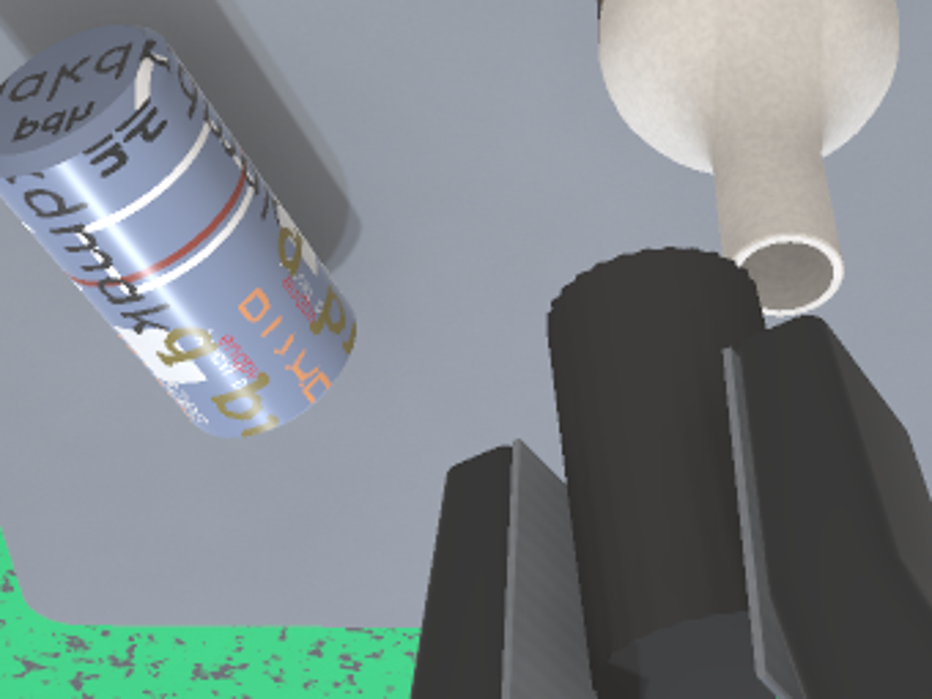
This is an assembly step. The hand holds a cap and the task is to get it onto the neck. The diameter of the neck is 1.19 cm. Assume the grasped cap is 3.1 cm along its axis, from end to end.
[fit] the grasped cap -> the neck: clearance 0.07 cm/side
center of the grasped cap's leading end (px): (652, 311)
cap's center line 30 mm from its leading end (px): (714, 648)
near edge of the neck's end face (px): (781, 234)
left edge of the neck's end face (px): (726, 283)
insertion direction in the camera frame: [-0.03, -0.62, 0.78]
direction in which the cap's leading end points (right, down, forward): [-0.14, -0.73, 0.67]
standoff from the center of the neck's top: 15.4 mm
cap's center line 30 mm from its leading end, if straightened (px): (671, 621)
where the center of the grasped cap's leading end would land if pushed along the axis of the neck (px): (645, 192)
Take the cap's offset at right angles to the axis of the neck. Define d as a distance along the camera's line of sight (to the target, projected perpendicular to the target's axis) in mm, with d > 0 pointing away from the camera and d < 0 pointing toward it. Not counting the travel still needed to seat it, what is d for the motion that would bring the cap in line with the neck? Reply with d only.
13.4
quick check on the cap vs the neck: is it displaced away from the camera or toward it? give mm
toward the camera, 13.4 mm
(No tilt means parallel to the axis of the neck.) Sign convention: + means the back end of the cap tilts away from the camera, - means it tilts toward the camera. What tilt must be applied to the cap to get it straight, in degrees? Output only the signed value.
-9
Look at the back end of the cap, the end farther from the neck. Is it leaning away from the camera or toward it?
Away
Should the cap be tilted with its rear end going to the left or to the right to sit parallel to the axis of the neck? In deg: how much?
left, 5°
